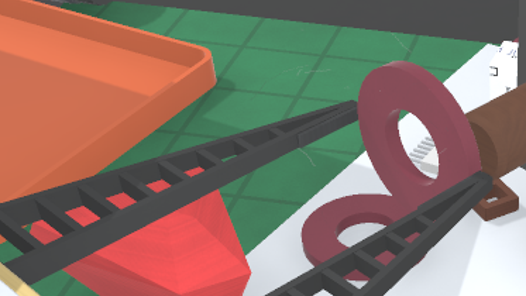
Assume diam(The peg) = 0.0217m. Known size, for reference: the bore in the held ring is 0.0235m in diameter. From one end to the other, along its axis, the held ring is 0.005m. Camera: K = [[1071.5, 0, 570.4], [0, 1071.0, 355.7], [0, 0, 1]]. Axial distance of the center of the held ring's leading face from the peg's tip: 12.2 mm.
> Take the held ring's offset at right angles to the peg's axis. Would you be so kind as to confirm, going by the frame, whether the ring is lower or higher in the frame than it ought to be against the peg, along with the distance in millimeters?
Higher, 9.1 mm
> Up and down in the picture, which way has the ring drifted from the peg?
Up
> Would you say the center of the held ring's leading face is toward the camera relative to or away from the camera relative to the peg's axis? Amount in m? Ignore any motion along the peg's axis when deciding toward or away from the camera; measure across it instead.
0.0046 m away
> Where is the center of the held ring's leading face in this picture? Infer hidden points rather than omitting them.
[424, 141]
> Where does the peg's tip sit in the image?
[476, 149]
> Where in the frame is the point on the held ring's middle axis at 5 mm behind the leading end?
[411, 147]
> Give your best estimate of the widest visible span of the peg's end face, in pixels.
60
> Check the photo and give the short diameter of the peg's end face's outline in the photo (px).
35
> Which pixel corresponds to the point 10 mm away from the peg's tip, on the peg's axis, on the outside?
[452, 162]
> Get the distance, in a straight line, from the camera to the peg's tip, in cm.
33.0 cm
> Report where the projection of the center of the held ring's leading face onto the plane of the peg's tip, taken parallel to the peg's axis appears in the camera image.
[454, 126]
